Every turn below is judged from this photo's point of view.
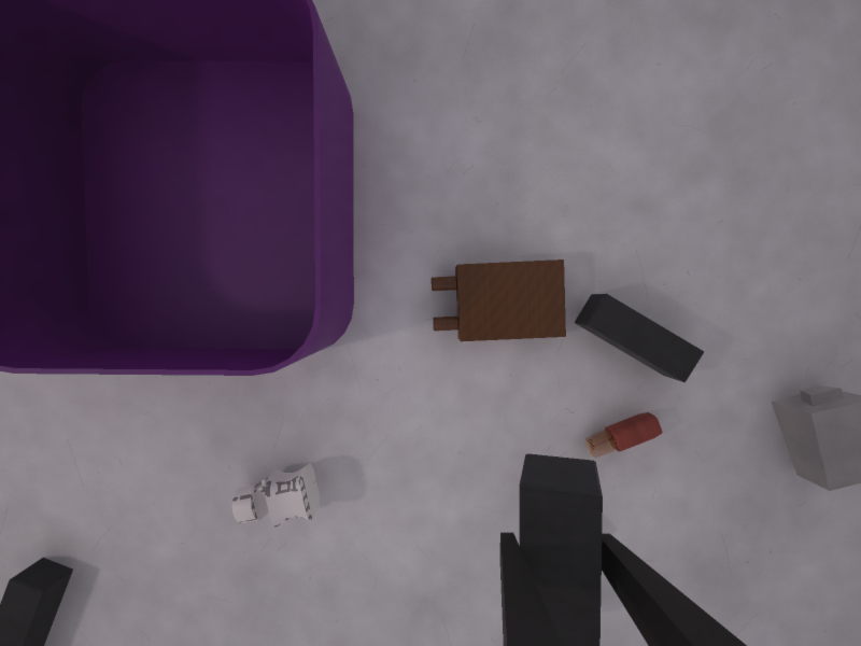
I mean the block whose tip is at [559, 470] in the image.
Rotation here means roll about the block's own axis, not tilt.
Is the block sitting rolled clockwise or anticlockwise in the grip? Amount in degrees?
18° clockwise

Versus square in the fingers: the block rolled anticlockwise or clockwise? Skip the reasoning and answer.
clockwise
